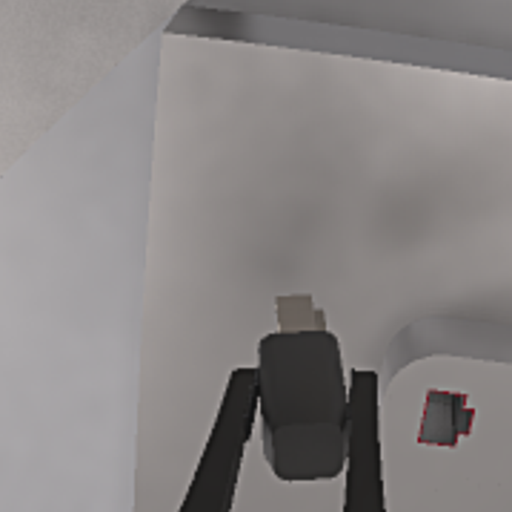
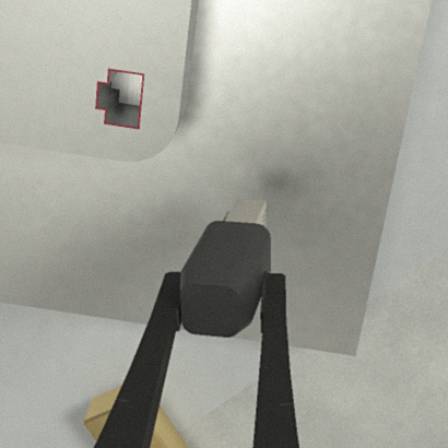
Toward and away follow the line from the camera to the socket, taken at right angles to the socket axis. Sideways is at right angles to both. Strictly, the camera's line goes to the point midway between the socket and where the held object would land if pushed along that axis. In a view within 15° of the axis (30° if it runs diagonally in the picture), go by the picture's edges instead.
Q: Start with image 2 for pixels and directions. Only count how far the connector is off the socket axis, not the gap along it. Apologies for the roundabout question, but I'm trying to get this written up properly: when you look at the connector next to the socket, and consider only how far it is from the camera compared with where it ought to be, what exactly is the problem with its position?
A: It's too far from the camera
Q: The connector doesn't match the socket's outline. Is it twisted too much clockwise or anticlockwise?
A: anticlockwise
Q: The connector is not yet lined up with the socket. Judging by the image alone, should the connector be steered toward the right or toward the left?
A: Toward the left
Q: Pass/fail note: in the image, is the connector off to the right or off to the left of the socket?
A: Off to the right
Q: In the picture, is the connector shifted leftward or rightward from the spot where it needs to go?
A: It's shifted rightward.
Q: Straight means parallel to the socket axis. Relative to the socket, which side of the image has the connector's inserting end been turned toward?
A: Right
